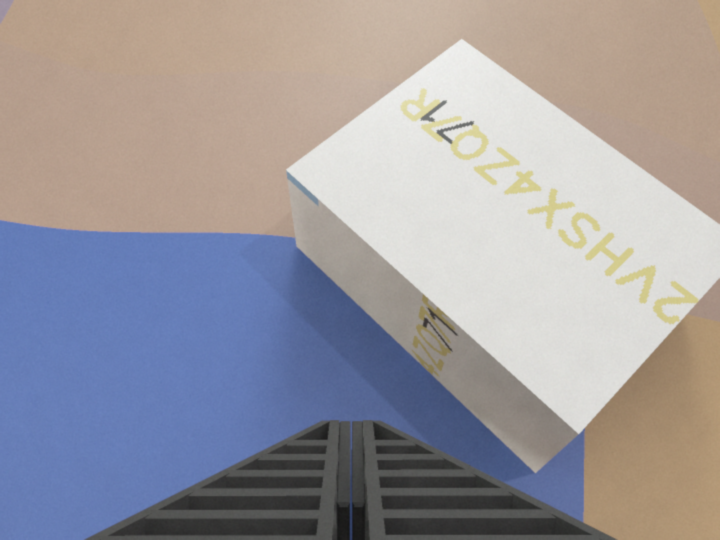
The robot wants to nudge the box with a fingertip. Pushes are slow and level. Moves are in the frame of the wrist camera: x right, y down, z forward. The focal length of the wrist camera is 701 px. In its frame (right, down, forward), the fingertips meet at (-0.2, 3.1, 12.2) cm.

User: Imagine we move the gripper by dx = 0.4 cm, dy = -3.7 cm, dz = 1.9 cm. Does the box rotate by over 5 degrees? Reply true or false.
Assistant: true
